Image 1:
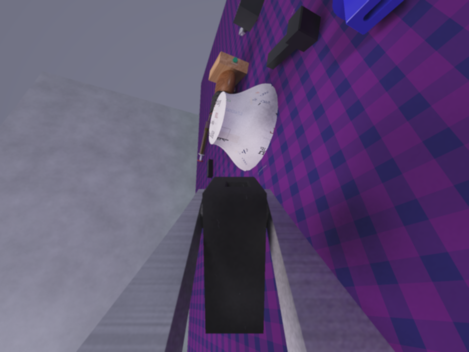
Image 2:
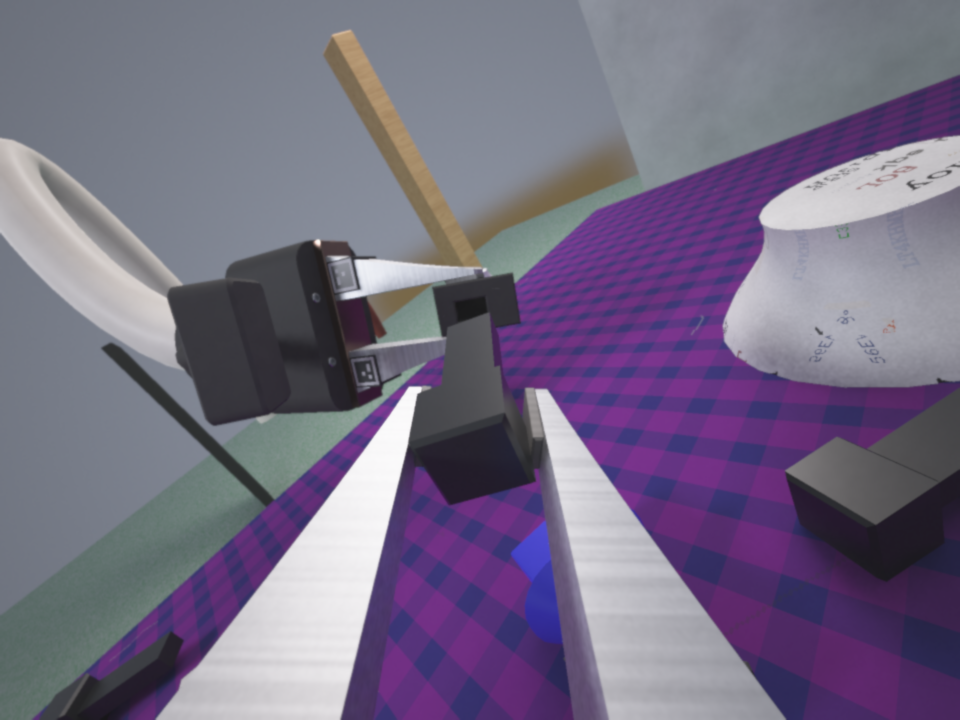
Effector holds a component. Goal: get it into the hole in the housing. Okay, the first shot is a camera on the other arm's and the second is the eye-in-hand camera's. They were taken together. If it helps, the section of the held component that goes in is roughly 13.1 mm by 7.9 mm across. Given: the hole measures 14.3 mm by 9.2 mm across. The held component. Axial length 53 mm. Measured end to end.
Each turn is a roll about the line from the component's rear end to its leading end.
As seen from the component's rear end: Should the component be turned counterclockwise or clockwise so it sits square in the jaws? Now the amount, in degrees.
22° clockwise
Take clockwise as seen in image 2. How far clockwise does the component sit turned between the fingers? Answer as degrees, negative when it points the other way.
-22
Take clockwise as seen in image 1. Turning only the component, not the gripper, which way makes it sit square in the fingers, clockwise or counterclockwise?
counterclockwise
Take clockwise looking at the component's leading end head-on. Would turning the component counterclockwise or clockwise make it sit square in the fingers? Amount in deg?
22° counterclockwise
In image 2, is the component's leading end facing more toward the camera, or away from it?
away
